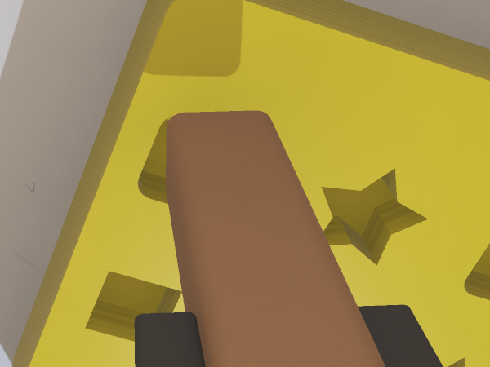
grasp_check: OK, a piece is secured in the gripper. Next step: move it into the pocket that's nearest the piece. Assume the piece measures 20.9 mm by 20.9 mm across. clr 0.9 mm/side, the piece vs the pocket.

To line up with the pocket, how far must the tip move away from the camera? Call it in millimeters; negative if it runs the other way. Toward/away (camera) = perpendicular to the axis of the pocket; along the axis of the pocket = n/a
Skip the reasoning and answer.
9.9
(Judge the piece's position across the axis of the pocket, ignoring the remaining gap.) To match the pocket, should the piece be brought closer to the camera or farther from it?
Farther
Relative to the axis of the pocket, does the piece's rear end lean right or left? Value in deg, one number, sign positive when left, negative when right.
-1.2
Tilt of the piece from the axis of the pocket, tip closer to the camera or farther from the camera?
closer
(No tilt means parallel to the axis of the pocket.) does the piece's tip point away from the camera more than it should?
no
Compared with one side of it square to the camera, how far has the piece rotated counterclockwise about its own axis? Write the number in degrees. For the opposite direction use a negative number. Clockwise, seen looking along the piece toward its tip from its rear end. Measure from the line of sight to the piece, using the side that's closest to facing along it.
-16.0
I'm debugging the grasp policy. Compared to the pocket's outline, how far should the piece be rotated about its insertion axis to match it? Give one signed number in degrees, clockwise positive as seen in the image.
19.8°
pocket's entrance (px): (196, 167)
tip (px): (217, 156)
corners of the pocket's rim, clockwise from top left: (166, 110), (263, 139), (224, 220), (132, 193)
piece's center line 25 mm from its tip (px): (241, 236)
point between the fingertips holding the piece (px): (269, 335)
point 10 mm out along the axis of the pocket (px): (201, 192)
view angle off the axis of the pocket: 32.0 degrees
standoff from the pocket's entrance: 13.5 mm
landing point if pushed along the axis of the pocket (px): (209, 124)
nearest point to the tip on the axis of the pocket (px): (203, 201)
